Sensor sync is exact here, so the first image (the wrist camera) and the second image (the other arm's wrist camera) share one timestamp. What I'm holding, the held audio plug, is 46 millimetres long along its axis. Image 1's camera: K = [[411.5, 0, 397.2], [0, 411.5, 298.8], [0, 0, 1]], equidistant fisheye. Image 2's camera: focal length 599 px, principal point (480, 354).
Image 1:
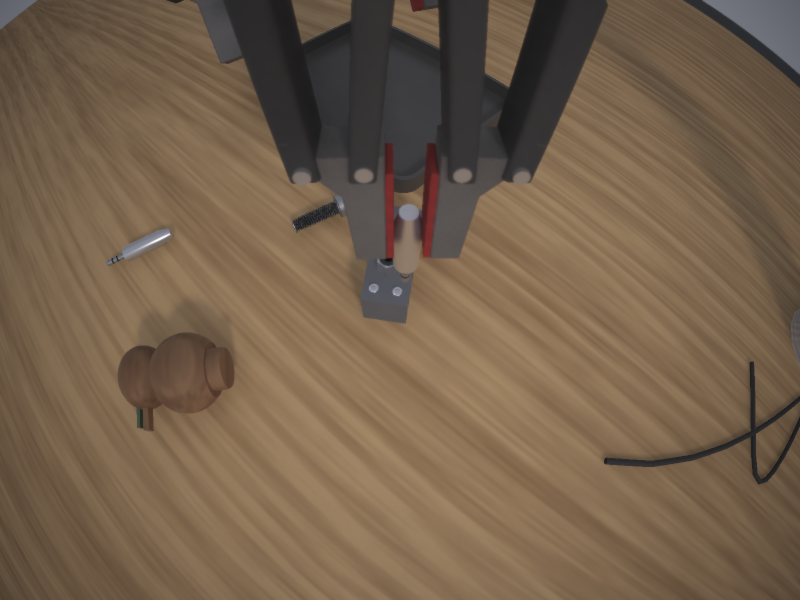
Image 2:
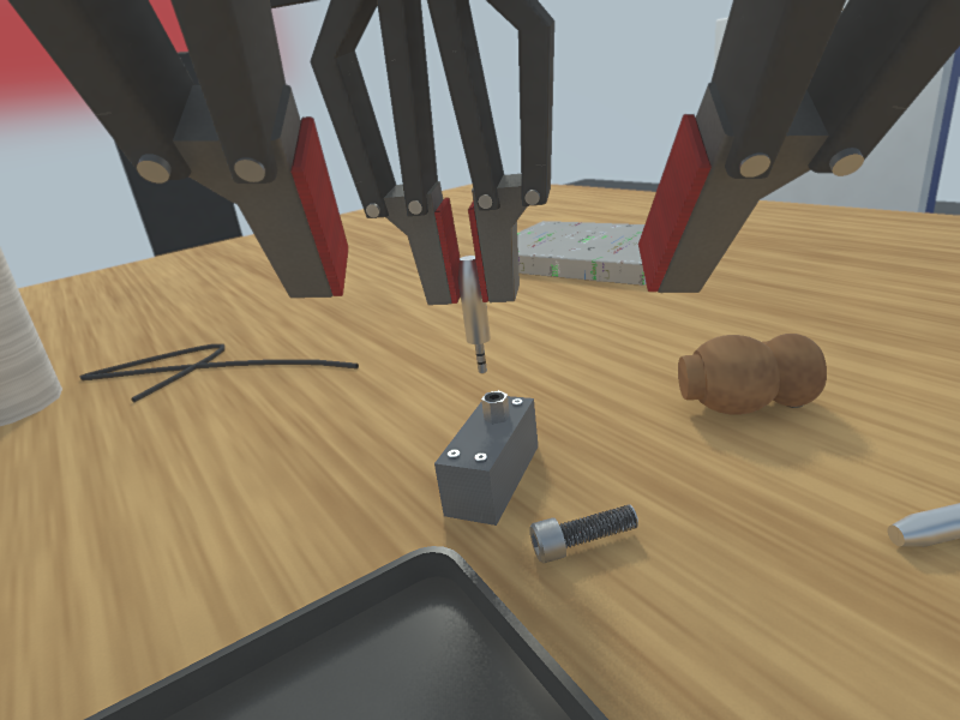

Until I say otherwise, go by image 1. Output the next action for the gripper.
Shift the held audio plug 7 mm left and 12 mm away from the camera. Then slide it straight in.
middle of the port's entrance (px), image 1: (388, 257)
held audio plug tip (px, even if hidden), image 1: (404, 278)
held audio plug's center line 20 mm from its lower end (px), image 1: (406, 254)
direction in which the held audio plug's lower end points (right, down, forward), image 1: [-0.01, 0.39, 0.92]
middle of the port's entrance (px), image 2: (494, 396)
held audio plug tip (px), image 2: (482, 372)
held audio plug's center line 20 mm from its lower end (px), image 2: (476, 324)
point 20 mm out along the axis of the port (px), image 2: (488, 348)
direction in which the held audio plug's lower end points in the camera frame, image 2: [0.12, 0.90, 0.41]
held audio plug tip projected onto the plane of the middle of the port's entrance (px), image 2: (484, 382)
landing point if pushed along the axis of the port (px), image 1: (404, 283)
